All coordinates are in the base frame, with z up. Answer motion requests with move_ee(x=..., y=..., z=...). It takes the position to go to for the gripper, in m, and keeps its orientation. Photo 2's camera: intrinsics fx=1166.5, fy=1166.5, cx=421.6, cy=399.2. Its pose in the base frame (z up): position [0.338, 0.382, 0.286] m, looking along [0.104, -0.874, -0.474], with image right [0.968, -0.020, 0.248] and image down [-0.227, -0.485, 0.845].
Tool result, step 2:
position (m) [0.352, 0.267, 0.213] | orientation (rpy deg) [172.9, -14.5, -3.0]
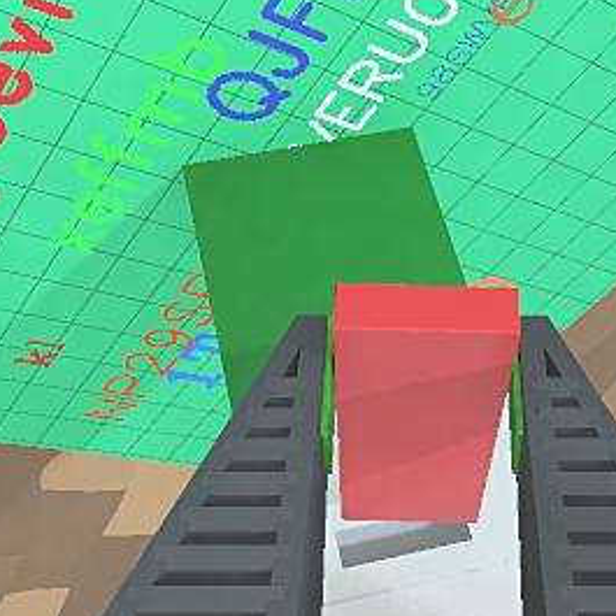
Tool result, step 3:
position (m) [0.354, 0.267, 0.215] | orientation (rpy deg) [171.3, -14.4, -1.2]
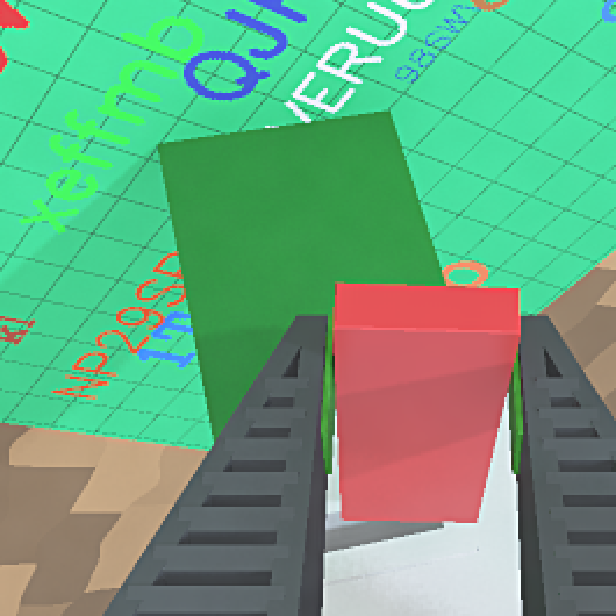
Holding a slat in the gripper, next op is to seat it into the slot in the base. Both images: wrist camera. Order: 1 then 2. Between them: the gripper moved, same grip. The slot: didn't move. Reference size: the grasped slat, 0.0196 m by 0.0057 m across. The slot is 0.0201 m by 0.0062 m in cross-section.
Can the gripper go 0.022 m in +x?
move_ee(x=0.376, y=0.267, z=0.215)
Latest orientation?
[171.3, -14.4, -1.2]
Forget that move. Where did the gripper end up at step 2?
[0.352, 0.267, 0.213]
